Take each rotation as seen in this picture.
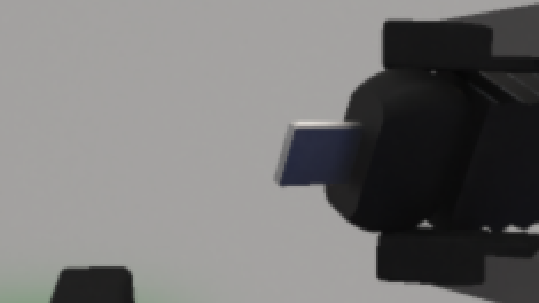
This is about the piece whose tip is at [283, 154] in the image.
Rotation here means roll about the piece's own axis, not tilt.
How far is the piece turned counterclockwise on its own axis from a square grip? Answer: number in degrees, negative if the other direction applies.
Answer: -24
